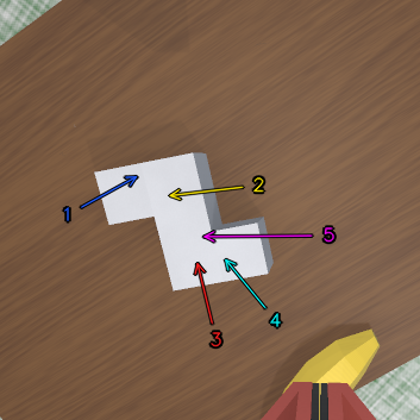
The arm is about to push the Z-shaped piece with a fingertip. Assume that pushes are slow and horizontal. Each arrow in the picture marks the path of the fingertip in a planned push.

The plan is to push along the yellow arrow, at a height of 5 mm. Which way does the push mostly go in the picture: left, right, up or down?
left

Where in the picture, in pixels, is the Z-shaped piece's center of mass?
(190, 220)

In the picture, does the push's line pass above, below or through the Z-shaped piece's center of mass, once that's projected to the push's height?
Above it

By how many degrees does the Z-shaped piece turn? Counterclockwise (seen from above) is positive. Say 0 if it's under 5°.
25
